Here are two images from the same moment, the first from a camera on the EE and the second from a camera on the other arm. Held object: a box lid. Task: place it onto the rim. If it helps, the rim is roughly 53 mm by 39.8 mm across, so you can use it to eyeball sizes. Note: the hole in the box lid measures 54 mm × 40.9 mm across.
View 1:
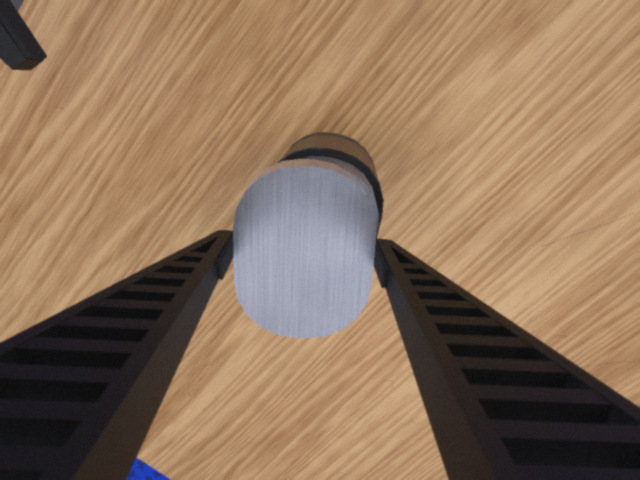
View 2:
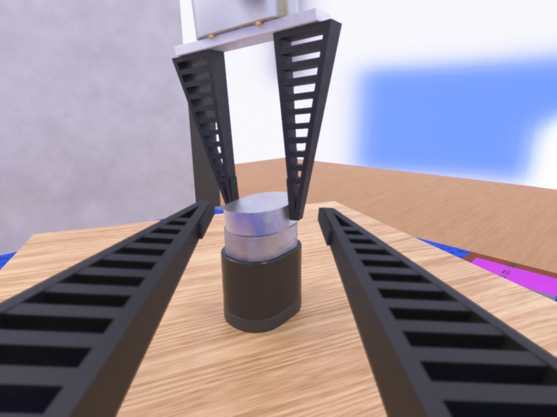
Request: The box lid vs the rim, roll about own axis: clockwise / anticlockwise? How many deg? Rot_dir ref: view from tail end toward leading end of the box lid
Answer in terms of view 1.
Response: Anticlockwise, 9°
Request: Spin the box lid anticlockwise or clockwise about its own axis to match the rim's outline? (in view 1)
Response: Clockwise
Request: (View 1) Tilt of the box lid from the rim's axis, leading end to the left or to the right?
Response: Left
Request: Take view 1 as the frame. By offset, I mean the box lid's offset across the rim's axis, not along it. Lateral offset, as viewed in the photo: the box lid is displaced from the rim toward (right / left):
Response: Left
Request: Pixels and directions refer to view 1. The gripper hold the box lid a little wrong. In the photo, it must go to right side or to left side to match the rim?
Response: Right side
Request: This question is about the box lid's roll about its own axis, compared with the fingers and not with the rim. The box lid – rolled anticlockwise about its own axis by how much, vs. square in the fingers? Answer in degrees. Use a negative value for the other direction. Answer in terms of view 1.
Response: 1
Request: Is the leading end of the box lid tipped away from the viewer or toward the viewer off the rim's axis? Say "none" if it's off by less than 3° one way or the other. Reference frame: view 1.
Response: none
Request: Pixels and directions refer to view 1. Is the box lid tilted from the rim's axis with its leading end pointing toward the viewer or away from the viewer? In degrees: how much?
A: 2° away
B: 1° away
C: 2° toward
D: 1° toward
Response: A
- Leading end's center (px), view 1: (304, 242)
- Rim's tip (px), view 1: (314, 241)
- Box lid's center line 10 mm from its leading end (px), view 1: (304, 252)
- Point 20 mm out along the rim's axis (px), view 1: (310, 264)
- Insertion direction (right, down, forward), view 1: [0.06, -0.34, 0.94]
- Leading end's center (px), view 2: (265, 221)
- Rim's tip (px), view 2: (261, 223)
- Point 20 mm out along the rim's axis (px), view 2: (260, 195)
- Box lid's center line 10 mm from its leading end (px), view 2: (264, 207)
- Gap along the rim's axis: 2.0 mm
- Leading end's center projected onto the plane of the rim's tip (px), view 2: (265, 224)
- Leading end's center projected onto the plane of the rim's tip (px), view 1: (305, 240)
